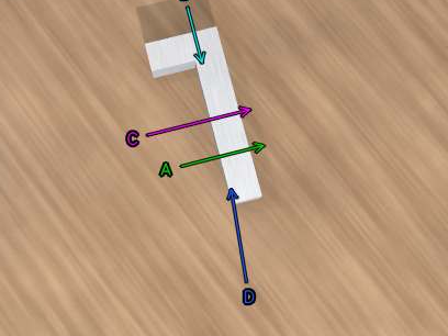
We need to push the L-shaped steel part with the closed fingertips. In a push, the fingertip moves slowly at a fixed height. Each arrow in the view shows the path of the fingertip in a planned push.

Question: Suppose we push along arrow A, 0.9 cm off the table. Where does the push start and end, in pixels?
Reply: From (181, 166) to (263, 145)

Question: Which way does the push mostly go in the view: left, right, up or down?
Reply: right

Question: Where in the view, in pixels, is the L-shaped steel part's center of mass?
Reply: (212, 103)

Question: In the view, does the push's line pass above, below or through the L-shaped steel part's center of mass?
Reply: Below it

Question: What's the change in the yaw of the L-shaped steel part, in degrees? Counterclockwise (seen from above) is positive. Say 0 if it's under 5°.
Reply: 32
